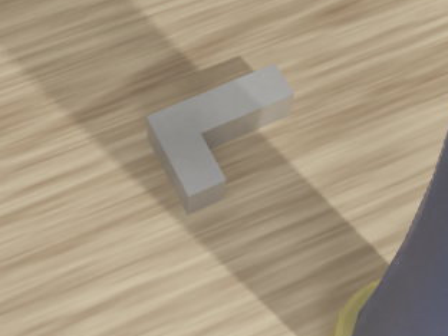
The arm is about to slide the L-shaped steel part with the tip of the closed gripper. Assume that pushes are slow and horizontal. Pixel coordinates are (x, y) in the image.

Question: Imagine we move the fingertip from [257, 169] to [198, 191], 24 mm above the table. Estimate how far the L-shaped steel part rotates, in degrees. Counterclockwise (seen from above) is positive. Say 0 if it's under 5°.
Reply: -26
